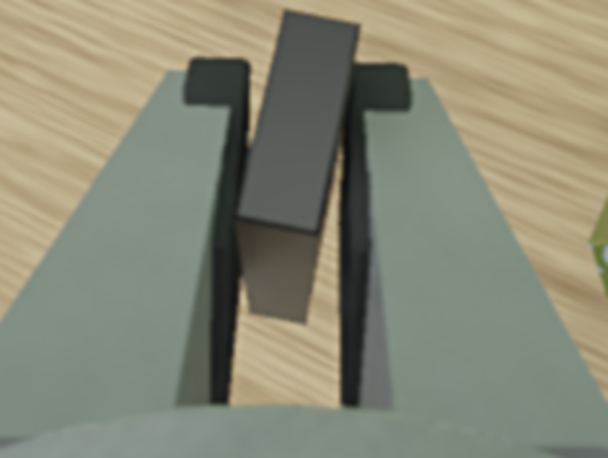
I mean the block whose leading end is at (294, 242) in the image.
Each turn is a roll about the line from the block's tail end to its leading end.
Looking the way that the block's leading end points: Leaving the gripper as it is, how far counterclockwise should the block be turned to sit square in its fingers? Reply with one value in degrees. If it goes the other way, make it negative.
+9.9

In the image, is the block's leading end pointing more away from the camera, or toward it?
away

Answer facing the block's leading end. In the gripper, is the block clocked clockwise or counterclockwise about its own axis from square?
counterclockwise

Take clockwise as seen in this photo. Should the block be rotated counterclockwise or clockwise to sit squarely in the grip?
counterclockwise

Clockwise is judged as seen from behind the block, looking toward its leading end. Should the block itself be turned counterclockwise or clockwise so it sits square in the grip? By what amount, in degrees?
counterclockwise, 9.9 degrees
